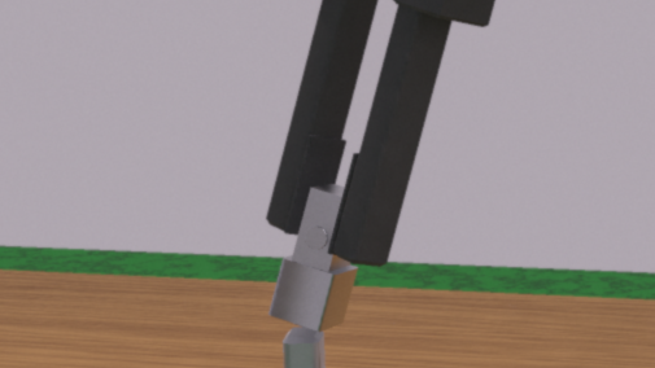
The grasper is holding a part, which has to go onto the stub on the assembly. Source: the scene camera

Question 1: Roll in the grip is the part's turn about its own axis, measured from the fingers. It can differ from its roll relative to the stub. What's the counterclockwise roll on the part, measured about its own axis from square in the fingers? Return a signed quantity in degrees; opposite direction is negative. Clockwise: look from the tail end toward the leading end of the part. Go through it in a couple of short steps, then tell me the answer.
Across its leading end, its midline runs from (280, 311) to (332, 328)
Square in the fingers, that would run from (288, 310) to (323, 328)
So it's rolled about 31° counterclockwise
So: 31
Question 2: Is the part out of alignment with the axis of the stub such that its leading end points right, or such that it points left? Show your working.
Leading end at (306, 319)
30 mm back along its center line: (331, 223)
If it were straight, that would be at (301, 220)
The difference has a component of 29.3 px right
At about 3.4 px/mm, that's 29.3 / 3.4 = 8.6 mm
Its tail end leans asin(8.6 / 30) = 17° that way, so its leading end points left
So: left
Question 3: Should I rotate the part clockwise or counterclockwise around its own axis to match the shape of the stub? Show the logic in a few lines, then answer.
Across its leading end, its midline runs from (280, 311) to (332, 328)
Matched to the stub, that would run from (278, 312) to (333, 327)
So it's rolled about 13° clockwise
So: counterclockwise
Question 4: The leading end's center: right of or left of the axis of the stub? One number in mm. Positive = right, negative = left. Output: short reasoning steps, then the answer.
Leading end at (306, 319), stub at (303, 332)
Gap along the axis ≈ 3.4 mm
Pushed straight on, it lands at (306, 330)
Its miss has a component of 3.4 px right
Scale that way ≈ 3.37 px/mm
Offset = 3.4 / 3.37 = 1.0 mm
So: 1.0
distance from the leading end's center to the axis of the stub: 2.0 mm
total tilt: 17°
